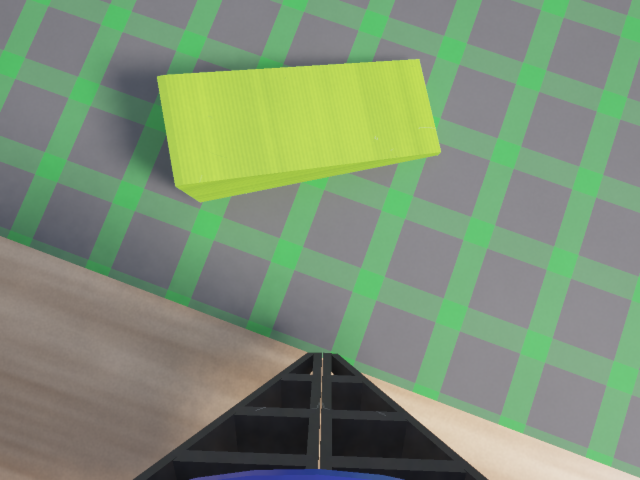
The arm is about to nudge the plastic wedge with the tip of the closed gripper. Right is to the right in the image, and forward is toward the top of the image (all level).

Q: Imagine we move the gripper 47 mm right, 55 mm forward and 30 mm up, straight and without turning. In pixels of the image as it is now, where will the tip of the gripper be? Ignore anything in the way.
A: (560, 99)

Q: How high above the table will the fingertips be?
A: 42 mm

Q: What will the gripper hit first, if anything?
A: Nothing
